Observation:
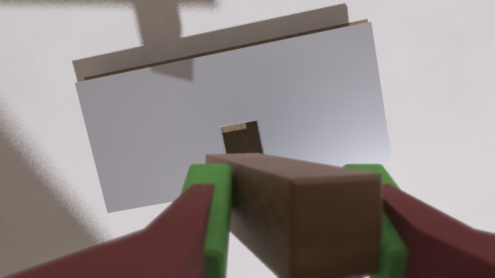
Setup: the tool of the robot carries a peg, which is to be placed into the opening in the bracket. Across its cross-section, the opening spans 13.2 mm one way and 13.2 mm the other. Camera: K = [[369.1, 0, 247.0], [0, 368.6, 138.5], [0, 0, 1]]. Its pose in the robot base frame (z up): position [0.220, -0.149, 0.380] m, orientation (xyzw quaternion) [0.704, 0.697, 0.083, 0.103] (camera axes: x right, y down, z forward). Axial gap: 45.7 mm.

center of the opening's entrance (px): [241, 142]
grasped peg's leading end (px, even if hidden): [231, 180]
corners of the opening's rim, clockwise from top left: [220, 127], [256, 120], [263, 156], [227, 163]
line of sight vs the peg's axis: 18°
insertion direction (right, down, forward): [0.05, -0.13, 0.99]
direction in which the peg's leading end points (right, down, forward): [-0.31, -0.02, 0.95]
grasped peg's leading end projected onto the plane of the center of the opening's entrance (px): [243, 149]
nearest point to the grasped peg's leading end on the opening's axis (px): [229, 169]

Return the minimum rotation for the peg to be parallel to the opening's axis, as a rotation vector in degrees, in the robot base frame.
[21, 6, 3]

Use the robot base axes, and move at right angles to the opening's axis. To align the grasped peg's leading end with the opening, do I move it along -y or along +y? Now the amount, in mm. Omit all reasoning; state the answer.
-y, 0.5 mm

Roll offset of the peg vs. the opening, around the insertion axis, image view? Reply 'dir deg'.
cw 11

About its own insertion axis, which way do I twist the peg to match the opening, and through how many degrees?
Counterclockwise, through 11 degrees.

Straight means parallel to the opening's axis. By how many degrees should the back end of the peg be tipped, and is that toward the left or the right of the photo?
21°, toward the left.

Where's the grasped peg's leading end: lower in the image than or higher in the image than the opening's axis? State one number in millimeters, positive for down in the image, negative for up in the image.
2.5

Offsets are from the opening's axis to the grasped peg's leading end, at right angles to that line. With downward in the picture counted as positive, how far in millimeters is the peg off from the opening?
+2.5 mm

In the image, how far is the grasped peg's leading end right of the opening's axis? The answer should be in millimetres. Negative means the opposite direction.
0.5

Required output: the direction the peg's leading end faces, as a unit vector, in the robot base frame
[0.22, -0.34, -0.91]

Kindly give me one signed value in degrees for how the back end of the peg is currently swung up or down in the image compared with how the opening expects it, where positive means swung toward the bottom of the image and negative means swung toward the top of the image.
-6°

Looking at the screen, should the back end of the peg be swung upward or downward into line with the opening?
downward
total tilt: 22°
